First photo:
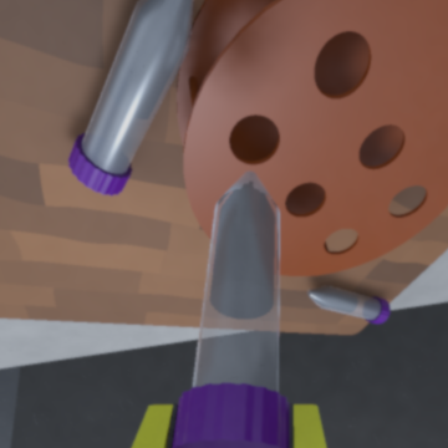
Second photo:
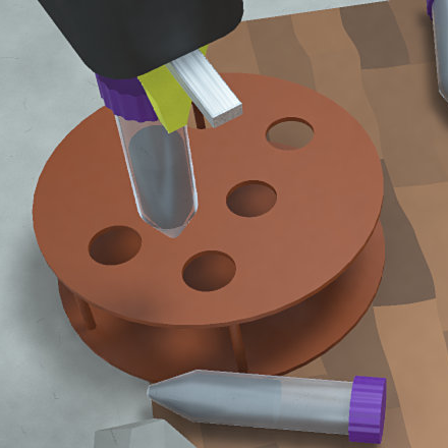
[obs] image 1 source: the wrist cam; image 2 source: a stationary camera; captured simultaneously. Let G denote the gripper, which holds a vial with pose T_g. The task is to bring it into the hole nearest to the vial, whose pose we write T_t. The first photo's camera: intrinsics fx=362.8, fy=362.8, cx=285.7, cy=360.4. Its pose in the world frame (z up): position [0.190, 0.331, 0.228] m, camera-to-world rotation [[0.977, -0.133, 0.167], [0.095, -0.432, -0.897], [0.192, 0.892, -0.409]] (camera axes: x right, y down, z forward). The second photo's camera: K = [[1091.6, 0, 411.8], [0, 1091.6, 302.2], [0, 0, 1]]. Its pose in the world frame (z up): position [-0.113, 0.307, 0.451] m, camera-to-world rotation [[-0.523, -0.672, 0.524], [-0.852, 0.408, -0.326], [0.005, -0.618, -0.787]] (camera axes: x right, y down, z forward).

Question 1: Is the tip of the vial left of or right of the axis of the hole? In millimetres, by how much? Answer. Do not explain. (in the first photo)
left, 5.7 mm

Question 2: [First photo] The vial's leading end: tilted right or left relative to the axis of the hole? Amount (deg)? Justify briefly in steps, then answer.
Leading end at [250, 178]
50 mm back along its center line: [244, 273]
If it were straight, that would be at [271, 275]
The difference has a component of 26.4 px left
At about 2.85 px/mm, that's 26.4 / 2.85 = 9.3 mm
Its rear end leans asin(9.3 / 50) = 11° that way, so its leading end points right
=> right, 11°

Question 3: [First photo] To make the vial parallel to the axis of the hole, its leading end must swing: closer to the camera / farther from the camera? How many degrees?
closer, 4°

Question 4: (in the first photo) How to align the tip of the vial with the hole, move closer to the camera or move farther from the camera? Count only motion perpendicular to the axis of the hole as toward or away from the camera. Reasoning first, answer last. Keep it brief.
The first photo: leading end at [250, 178], hole at [254, 141]
The second photo: leading end at [173, 231], hole at [208, 270]
Let g be the gap along the axis, d the offset away from the first photo's camera, and s the offset to the right in the first photo
s ≈ -5.7 mm
In the first photo it looks 11.9 mm out along the axis: 0.57 g + 0.82 d + 0.02 s = 11.9
In the second photo it looks -11.3 mm across the axis (right is positive): 0.88 d - 0.48 s = -11.3
Solving: g = 44.0 mm, d = -16.0 mm
=> farther
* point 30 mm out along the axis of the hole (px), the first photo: [264, 182]
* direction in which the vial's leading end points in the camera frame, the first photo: [0.00, -0.89, 0.45]
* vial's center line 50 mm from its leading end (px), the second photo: [160, 165]
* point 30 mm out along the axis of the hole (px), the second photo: [199, 228]
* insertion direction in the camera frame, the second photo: [-0.01, 0.62, 0.79]
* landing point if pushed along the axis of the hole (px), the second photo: [189, 295]
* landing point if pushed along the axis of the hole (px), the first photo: [235, 111]

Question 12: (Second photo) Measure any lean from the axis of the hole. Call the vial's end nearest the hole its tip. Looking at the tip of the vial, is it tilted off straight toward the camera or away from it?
Away

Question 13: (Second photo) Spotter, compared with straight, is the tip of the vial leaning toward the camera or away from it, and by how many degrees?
Away from the camera, 11°

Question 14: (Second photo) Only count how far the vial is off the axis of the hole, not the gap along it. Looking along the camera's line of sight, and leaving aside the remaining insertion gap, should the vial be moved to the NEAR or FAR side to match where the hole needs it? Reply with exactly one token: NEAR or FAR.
FAR

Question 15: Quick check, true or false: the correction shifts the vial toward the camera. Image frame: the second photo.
False
